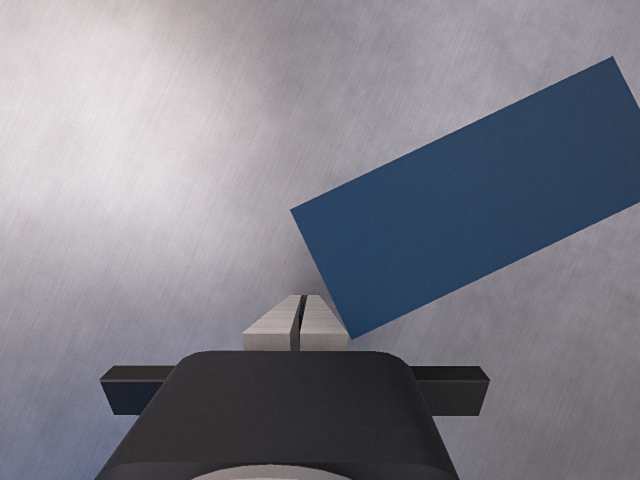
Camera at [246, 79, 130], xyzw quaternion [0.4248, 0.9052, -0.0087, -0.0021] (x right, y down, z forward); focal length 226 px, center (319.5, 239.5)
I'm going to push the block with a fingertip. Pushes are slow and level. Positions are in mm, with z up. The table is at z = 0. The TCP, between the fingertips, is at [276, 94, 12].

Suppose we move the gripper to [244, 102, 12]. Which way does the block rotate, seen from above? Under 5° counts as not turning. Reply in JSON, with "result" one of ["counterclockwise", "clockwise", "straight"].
{"result": "straight"}
